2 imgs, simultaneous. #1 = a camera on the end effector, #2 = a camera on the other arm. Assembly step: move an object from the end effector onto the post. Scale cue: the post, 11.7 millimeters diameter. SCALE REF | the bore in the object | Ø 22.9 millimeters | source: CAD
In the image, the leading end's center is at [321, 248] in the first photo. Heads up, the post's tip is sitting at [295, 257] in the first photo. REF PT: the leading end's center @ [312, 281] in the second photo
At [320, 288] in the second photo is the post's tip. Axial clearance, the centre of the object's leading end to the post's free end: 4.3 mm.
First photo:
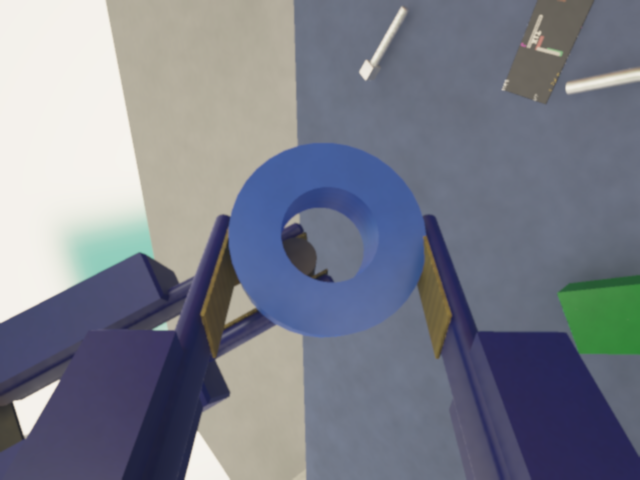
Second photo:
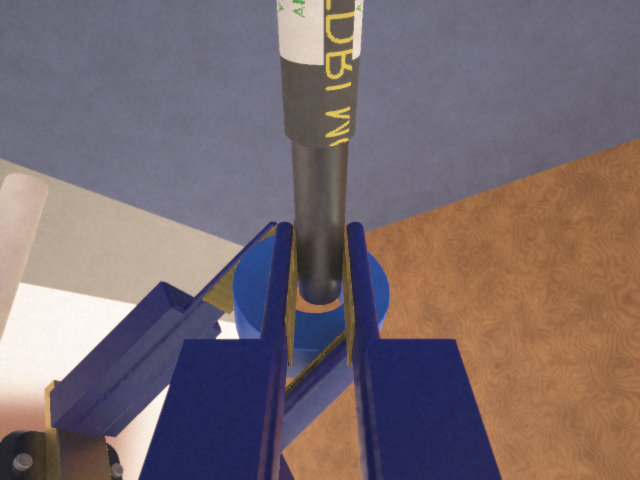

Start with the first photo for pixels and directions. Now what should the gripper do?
Tilt the object's back end 5° to the left and 4° further from the camera, pivoting on its leading end. Move the object 6.9 mm to the left. Then guide it straight on.
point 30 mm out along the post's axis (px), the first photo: [294, 216]
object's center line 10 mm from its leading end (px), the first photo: [327, 238]
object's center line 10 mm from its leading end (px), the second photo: [309, 302]
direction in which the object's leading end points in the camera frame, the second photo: [0.10, -0.73, -0.68]
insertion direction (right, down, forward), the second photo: [0.00, -0.76, -0.65]
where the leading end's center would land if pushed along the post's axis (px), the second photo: [312, 271]
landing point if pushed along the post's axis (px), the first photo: [320, 253]
